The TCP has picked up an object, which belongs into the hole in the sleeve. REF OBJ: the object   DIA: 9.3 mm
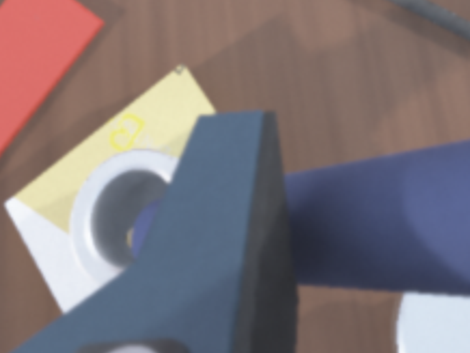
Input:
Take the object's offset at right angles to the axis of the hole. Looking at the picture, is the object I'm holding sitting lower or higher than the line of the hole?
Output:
lower

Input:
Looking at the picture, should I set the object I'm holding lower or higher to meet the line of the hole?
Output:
higher

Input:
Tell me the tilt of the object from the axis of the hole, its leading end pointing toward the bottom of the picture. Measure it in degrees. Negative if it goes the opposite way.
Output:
1

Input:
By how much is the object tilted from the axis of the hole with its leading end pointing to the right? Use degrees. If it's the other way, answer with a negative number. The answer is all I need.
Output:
-19

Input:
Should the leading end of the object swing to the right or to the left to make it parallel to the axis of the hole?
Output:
Right

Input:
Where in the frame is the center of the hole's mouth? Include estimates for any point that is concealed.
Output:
[133, 217]

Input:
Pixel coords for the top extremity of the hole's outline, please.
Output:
[139, 168]

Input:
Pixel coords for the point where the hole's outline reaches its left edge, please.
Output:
[89, 217]

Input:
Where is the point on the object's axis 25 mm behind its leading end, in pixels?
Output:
[172, 234]

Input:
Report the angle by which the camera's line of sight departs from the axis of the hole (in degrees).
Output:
5

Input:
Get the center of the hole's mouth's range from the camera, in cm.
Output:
16.7 cm

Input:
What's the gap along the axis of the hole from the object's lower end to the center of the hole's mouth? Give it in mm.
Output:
Hard to tell when looking along the axis: roughly 0 to 18 mm. A look from the side would help.

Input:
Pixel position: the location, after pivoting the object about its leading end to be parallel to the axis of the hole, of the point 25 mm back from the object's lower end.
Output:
[111, 239]

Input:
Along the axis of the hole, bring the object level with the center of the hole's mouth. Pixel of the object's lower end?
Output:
[132, 237]

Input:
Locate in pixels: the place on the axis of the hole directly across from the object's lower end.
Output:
[128, 216]
